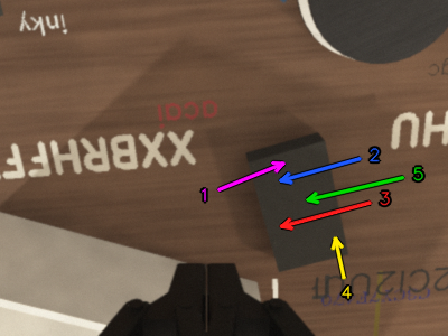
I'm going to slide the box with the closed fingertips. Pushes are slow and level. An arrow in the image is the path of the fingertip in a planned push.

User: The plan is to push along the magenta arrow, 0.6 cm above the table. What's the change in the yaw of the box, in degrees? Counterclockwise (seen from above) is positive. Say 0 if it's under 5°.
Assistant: -36
